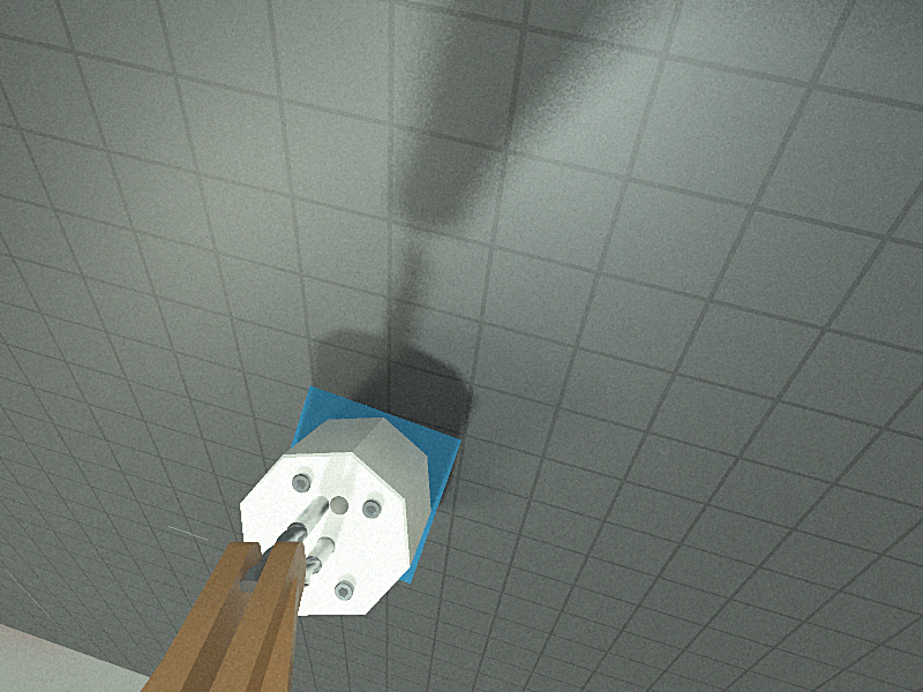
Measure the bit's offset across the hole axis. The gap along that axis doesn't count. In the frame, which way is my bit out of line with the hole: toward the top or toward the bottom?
top
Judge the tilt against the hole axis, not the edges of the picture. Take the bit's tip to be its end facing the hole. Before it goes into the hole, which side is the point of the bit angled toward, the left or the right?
It's angled toward the left.
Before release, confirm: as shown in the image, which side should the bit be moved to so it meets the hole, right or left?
Right
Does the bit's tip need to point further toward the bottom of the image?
No
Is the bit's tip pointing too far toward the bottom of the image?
Yes
